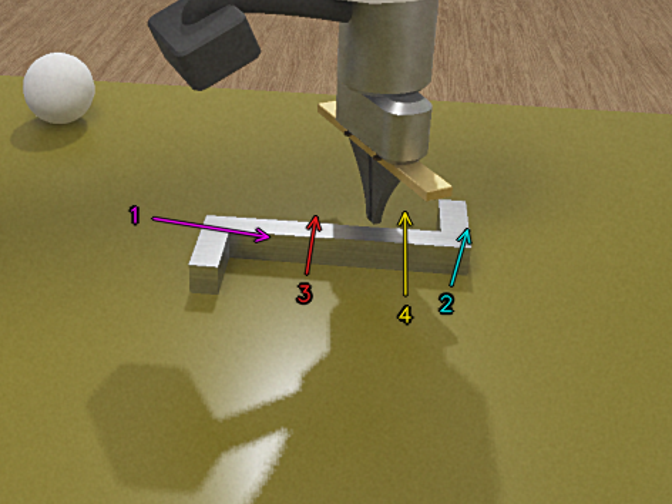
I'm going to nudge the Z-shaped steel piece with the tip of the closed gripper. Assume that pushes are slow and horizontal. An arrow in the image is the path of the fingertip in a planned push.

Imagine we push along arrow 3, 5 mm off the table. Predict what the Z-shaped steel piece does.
It slides, and turns clockwise by about 35° (seen from above).

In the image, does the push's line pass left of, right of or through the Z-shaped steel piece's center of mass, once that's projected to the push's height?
Left of it

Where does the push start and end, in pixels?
From (306, 273) to (315, 217)
